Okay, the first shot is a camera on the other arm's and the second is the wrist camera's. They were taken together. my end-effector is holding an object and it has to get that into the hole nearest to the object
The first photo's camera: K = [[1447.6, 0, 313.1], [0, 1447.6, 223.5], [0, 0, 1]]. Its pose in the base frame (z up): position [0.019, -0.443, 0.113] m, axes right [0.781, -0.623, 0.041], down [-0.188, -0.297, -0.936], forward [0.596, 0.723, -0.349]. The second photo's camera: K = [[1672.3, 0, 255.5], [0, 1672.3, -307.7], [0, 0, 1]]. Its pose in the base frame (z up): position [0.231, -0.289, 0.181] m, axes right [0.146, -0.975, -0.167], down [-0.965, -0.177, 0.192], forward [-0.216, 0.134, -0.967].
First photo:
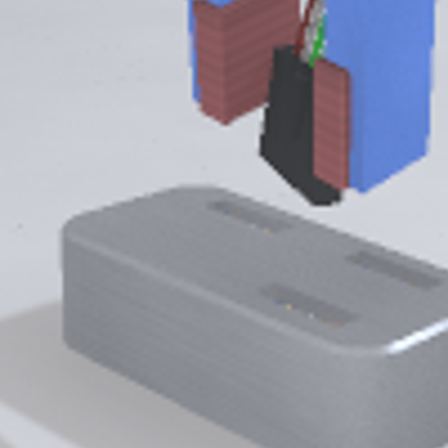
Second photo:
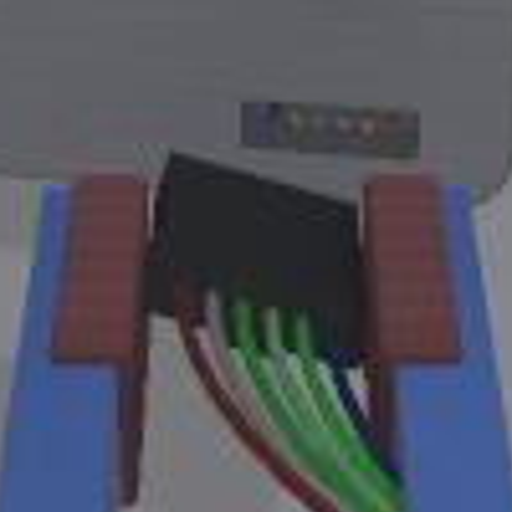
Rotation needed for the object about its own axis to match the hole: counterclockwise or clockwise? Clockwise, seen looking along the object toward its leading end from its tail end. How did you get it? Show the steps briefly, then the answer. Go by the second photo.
Across its leading end, its midline runs from [162, 173] to [349, 226]
Matched to the hole, that would run from [158, 199] to [353, 199]
So it's rolled about 17° clockwise
Answer: counterclockwise
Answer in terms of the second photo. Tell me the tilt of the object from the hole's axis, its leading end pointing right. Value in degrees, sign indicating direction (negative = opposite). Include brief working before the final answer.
Leading end at [256, 199]
10 mm back along its center line: [256, 257]
If it were straight, that would be at [236, 256]
The difference has a component of 18.9 px right
At about 11.63 px/mm, that's 18.9 / 11.63 = 1.6 mm
Its tail end leans asin(1.6 / 10) = 9° that way, so its leading end points left
Answer: -9
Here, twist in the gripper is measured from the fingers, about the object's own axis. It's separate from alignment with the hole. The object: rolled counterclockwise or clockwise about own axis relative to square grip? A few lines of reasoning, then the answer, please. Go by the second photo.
Across its leading end, its midline runs from [162, 173] to [349, 226]
Square in the fingers, that would run from [158, 199] to [353, 199]
So it's rolled about 17° clockwise
Answer: clockwise
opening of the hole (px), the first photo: [306, 304]
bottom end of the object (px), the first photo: [298, 179]
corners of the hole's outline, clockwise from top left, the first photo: [251, 291], [276, 282], [362, 317], [338, 327]
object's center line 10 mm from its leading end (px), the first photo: [308, 120]
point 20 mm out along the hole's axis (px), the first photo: [311, 183]
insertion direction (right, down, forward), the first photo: [-0.04, 0.94, 0.35]
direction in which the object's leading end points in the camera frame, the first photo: [-0.16, 0.88, 0.45]
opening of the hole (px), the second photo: [328, 130]
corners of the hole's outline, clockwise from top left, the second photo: [240, 98], [419, 111], [418, 161], [240, 147]
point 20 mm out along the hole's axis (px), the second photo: [301, 227]
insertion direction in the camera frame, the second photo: [0.17, -0.19, 0.97]
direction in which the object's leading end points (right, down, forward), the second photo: [0.00, -0.20, 0.98]
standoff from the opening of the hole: 19.0 mm
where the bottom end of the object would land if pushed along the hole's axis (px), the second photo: [286, 110]
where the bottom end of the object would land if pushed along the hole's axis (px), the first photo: [293, 292]
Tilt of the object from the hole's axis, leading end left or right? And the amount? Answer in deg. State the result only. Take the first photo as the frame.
left, 7°
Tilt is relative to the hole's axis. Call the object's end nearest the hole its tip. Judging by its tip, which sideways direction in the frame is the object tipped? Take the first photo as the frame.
Left
